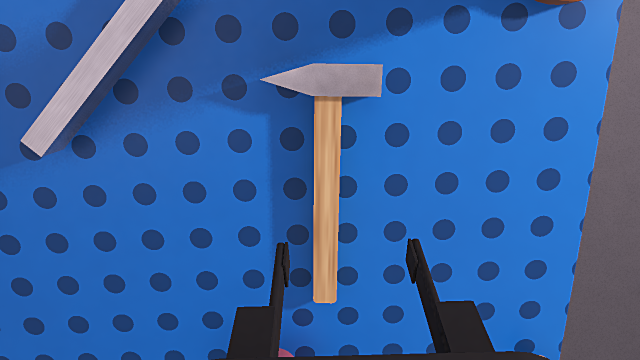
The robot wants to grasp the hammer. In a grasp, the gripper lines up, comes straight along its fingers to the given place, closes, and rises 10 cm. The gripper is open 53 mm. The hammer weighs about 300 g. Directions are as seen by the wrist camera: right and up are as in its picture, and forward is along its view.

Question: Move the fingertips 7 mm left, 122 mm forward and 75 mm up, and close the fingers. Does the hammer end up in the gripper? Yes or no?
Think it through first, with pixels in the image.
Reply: Open fingertips: (293, 125) and (362, 123)
Their height above the table: 10 mm
Way in: clear.
The fingers overlap it by 9 mm from their tips.
Width at the pads: 20 mm
Once gripped, the pads press on it head-on.
Weight: about 300 g
Center of mass: (331, 95)
The pads can hold that.
Answer: Yes
